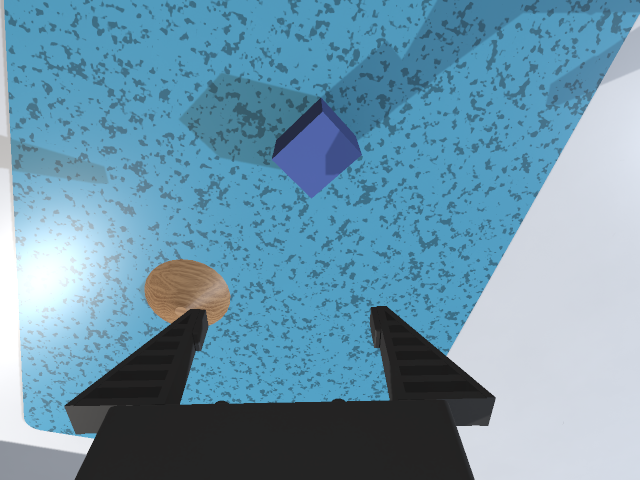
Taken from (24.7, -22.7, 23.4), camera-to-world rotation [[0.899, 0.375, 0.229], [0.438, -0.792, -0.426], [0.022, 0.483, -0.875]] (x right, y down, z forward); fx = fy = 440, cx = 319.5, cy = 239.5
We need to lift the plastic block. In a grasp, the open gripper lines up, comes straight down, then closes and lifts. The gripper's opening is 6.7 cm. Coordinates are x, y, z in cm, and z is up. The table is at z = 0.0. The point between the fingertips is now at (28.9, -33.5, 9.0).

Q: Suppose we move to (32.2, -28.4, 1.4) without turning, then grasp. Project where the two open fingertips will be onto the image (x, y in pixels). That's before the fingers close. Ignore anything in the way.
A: (328, 178) and (454, 176)

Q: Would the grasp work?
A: No

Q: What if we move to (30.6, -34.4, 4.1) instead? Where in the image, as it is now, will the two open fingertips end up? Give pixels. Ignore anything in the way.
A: (253, 282) and (380, 280)

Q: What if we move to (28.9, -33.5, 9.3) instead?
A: (207, 322) and (371, 320)

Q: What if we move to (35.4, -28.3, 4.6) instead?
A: (391, 228) and (529, 226)

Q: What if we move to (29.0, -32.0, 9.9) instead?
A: (219, 306) and (395, 303)

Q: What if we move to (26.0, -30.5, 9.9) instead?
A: (152, 245) and (344, 242)

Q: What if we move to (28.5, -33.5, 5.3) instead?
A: (215, 266) and (353, 264)

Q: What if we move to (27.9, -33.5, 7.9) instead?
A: (190, 294) and (347, 292)

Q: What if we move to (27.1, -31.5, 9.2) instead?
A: (180, 268) and (357, 265)
